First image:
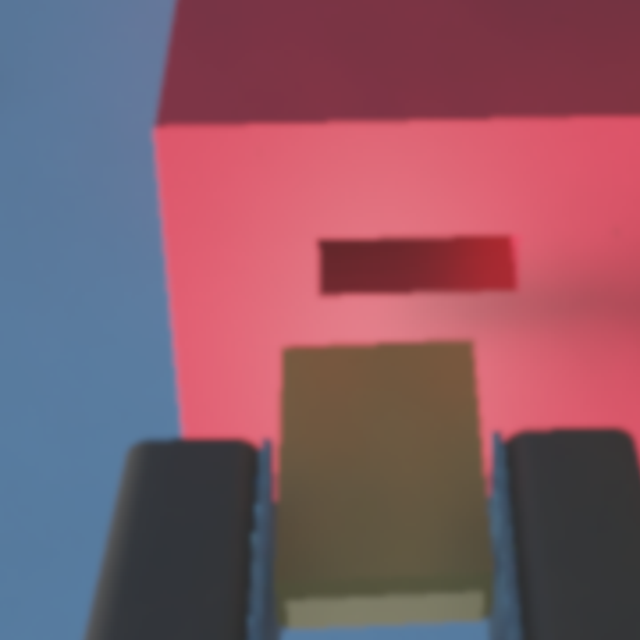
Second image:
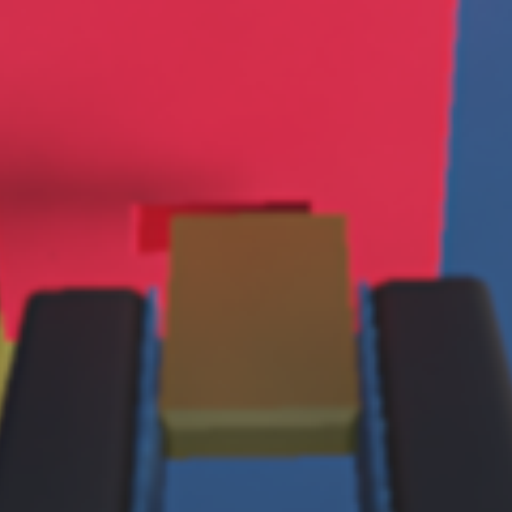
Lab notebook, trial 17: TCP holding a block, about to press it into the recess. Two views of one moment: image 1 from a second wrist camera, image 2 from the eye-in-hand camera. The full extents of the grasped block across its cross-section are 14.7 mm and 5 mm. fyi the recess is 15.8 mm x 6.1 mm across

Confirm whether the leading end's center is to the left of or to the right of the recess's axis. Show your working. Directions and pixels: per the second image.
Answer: Leading end at [259, 228], recess at [222, 227]
Gap along the axis ≈ 4.6 mm
Pushed straight in, it lands at [259, 187]
Its miss has a component of 36.6 px to the right
Scale that way ≈ 11.27 px/mm
Offset = 36.6 / 11.27 = 3.2 mm
=> Right

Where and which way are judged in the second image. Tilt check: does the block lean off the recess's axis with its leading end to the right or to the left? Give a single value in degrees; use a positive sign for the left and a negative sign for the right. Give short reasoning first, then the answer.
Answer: Leading end at [259, 228]
20 mm back along its center line: [259, 436]
If it were straight, that would be at [263, 447]
The difference has a component of 4.0 px to the left
At about 13.62 px/mm, that's 4.0 / 13.62 = 0.3 mm
Its back end leans asin(0.3 / 20) = 1° that way, so its leading end points to the right
=> -1

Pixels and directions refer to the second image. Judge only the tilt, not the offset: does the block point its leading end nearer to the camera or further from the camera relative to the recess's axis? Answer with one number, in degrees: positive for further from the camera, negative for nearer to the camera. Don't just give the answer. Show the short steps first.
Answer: Leading end at [259, 228]
20 mm back along its center line: [259, 436]
If it were straight, that would be at [263, 447]
The difference has a component of 10.3 px nearer to the camera
At about 8.68 px/mm, that's 10.3 / 8.68 = 1.2 mm
Its back end leans asin(1.2 / 20) = 3° that way, so its leading end points further from the camera
=> +3

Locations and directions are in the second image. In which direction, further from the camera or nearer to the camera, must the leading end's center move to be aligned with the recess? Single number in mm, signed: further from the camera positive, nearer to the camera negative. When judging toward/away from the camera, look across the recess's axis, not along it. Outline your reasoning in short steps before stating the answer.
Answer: The second image: leading end at [259, 228], recess at [222, 227]
The first image: leading end at [377, 356], recess at [418, 265]
Let g be the gap along the axis, d the offset away from the second image's camera, and s the offset to the right in the second image
s ≈ 3.2 mm
In the second image it looks 0.2 mm out along the axis: 0.75 g + 0.66 d - 0.01 s = 0.2
In the first image it looks 6.6 mm out along the axis: 0.71 g - 0.71 d - 0.03 s = 6.6
Solving: g = 4.6 mm, d = -4.9 mm
=> +4.9

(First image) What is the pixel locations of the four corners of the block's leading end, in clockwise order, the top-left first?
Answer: [292, 345], [462, 339], [461, 367], [294, 374]

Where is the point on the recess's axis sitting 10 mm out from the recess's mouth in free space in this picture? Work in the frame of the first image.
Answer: [423, 366]

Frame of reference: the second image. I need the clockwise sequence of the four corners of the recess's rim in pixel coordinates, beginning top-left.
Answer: [132, 205], [311, 200], [310, 248], [135, 253]

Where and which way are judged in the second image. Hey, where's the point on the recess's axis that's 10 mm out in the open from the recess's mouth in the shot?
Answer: [221, 323]

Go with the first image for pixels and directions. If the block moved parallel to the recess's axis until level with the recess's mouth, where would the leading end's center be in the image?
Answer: [377, 311]
